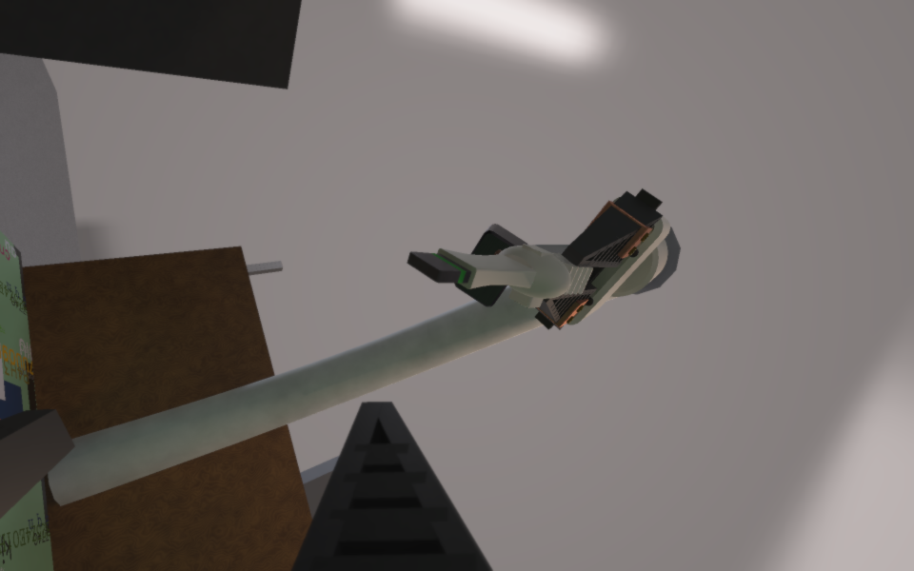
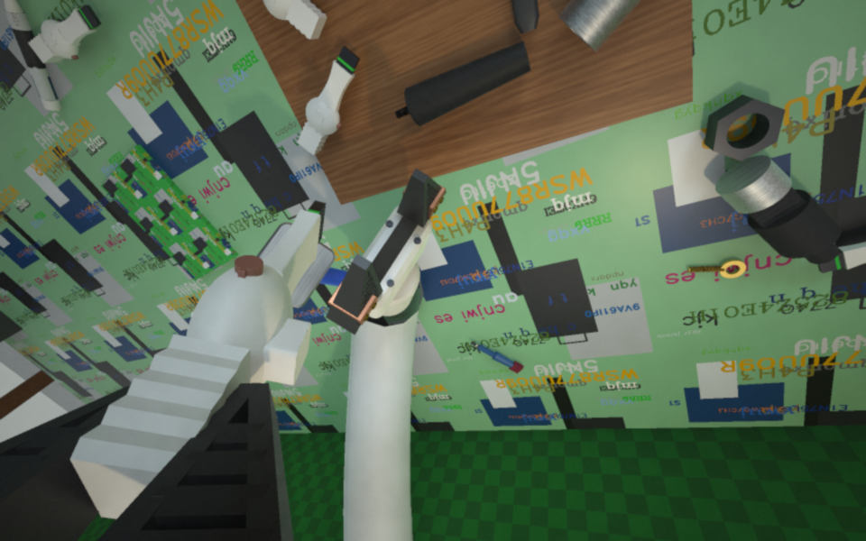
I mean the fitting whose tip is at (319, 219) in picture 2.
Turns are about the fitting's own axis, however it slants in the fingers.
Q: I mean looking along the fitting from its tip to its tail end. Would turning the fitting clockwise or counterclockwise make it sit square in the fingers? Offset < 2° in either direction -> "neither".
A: clockwise

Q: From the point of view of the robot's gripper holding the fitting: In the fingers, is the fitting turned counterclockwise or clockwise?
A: clockwise

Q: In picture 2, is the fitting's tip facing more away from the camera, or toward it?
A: away

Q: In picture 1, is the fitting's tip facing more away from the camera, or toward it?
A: toward
